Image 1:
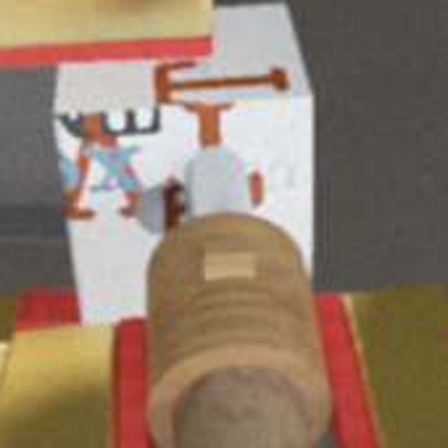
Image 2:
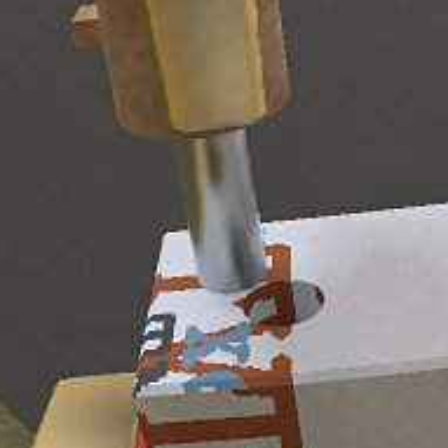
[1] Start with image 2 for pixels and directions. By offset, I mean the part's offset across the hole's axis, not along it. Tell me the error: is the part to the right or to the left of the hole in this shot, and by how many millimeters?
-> To the left, 2.9 millimeters

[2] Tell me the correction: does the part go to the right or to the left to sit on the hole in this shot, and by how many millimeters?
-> To the right, 2.9 millimeters

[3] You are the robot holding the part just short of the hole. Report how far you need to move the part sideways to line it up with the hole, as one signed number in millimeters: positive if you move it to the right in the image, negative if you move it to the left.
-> +2.9 mm

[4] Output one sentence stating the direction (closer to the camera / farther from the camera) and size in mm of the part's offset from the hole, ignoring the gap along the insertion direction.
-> The part is 3.9 mm farther from the camera.

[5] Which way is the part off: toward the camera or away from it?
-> Away from the camera, 3.9 mm.

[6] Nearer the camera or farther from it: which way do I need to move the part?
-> Nearer the camera.
